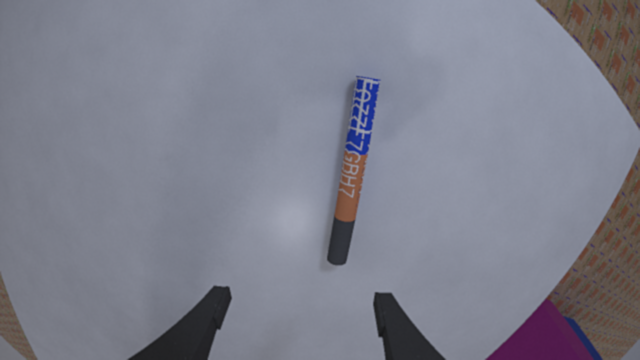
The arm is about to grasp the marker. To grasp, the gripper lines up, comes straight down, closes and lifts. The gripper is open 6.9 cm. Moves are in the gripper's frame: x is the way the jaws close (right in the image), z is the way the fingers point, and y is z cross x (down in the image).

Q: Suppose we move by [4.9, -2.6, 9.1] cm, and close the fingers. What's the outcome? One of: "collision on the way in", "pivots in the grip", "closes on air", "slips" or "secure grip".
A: secure grip

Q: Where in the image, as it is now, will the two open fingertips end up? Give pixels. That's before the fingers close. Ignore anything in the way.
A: [330, 178] and [424, 180]

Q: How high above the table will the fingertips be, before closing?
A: 0.6 cm
